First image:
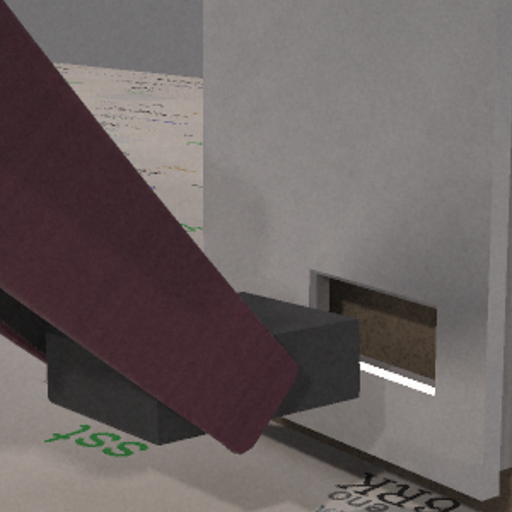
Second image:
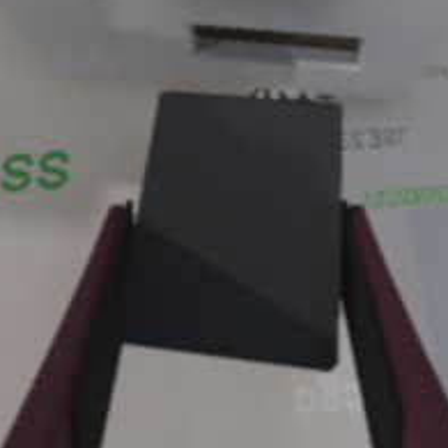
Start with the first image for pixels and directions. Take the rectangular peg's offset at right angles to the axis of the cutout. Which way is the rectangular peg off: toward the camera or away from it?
Away from the camera, 3.5 mm.
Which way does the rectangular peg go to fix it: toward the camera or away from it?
Toward the camera, 3.5 mm.
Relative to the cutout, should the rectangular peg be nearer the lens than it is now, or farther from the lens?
Nearer
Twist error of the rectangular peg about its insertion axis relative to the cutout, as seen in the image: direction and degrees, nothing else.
counterclockwise 3°
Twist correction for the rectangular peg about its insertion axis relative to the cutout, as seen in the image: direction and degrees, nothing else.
clockwise 3°
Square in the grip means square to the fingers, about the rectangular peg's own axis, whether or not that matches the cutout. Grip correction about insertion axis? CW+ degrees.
+5°
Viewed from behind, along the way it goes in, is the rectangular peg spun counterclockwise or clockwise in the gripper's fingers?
counterclockwise
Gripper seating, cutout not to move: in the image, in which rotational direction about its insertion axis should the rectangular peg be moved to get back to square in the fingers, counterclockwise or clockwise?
Clockwise
